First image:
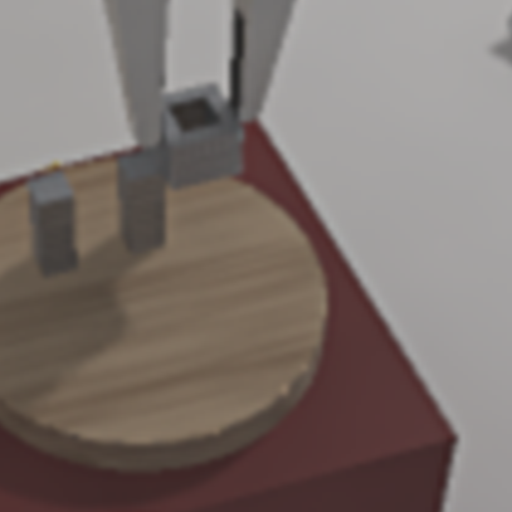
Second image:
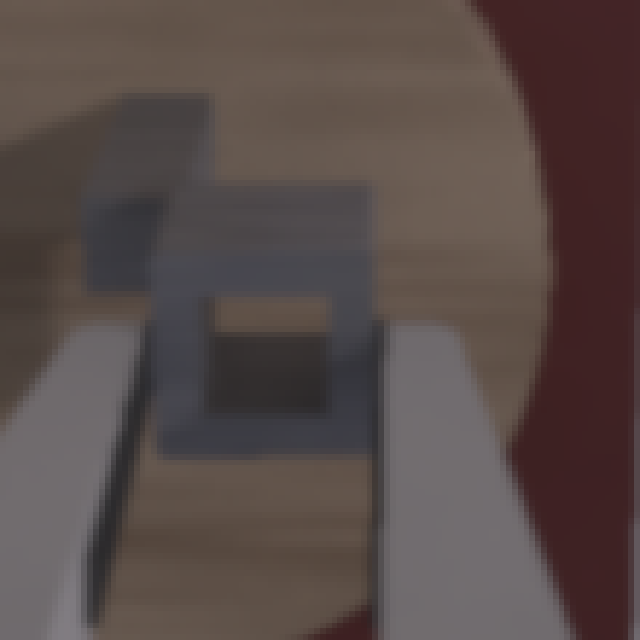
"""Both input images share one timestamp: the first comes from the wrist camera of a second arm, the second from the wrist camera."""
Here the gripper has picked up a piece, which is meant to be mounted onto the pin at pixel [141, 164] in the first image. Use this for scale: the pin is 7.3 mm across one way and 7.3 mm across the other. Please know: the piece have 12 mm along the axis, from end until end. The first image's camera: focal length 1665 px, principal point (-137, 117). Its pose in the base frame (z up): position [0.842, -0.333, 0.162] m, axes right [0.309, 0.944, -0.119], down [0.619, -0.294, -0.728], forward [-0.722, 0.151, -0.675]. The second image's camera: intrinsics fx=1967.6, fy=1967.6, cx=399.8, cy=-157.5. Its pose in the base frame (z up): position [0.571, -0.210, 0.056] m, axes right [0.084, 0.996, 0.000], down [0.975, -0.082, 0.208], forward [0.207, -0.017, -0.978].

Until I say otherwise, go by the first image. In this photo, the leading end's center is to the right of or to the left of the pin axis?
Right

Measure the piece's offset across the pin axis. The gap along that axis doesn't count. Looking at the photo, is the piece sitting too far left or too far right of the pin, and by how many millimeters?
Too far right, 10.0 mm

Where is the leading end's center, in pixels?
(192, 158)

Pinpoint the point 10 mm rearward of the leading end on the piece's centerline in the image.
(193, 122)

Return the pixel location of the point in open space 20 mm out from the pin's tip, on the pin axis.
(140, 89)

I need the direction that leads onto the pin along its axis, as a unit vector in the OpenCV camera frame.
[0.12, 0.73, 0.67]

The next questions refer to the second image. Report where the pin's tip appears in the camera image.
(134, 245)

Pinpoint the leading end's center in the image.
(273, 277)

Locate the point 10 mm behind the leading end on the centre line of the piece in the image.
(265, 341)

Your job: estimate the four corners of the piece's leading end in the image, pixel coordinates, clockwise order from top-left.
(168, 181), (375, 180), (375, 370), (173, 372)

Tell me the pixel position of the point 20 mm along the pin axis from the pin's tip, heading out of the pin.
(91, 378)

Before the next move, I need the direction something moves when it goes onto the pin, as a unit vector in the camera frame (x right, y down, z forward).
[0.00, -0.21, 0.98]

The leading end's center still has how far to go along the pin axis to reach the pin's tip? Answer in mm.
0.3 mm

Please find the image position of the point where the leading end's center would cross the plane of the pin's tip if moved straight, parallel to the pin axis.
(273, 275)

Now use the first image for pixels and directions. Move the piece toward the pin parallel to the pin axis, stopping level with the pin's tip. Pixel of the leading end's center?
(192, 159)
